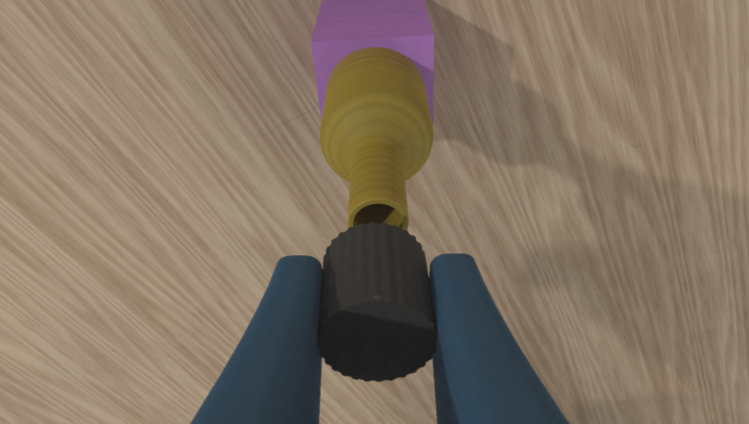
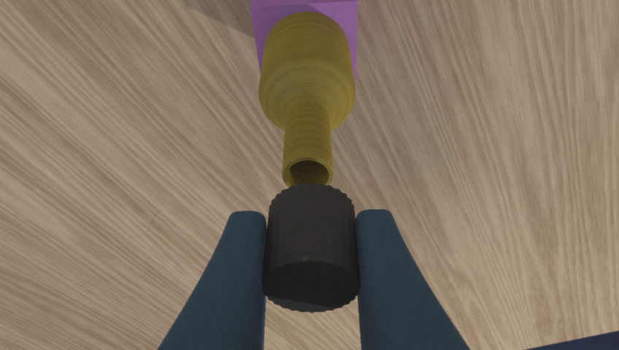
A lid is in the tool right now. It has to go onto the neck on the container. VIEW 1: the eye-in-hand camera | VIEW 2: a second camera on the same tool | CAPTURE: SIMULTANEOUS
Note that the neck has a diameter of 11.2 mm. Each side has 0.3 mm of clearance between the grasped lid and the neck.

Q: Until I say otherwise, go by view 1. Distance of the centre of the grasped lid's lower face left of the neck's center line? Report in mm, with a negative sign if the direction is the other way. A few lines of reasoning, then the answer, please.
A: Leading end at (374, 263), neck at (378, 224)
Gap along the axis ≈ 10.4 mm
Pushed straight on, it lands at (374, 224)
Its miss has a component of 4.1 px left
Scale that way ≈ 5.51 px/mm
Offset = 4.1 / 5.51 = 0.7 mm
=> 0.7
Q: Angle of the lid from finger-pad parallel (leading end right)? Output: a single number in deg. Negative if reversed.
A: -1
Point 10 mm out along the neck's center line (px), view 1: (378, 261)
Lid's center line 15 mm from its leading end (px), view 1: (377, 332)
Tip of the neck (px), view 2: (307, 176)
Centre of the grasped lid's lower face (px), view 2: (311, 212)
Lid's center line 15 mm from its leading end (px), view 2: (311, 278)
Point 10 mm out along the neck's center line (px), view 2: (308, 210)
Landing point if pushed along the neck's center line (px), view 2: (311, 176)
